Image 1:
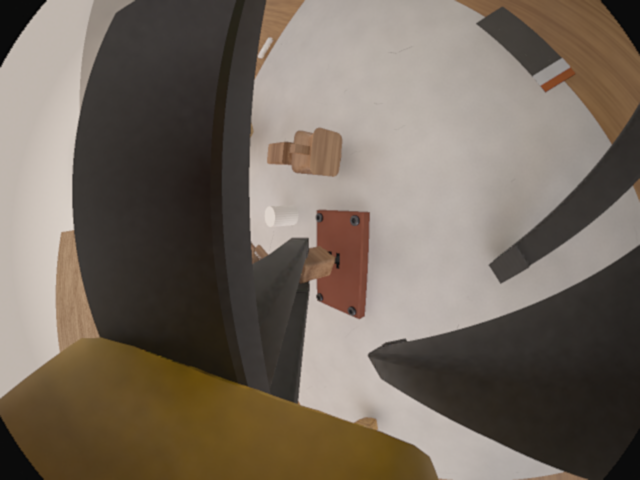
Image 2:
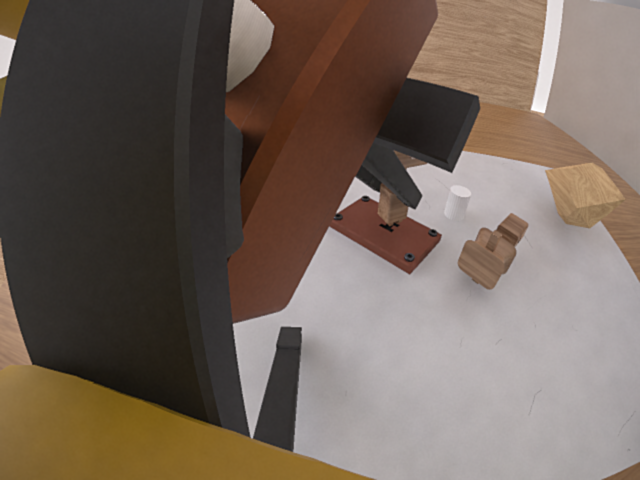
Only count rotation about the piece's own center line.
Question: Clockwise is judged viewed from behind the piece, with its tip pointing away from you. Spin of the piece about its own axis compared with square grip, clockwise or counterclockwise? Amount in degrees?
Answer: clockwise, 23°
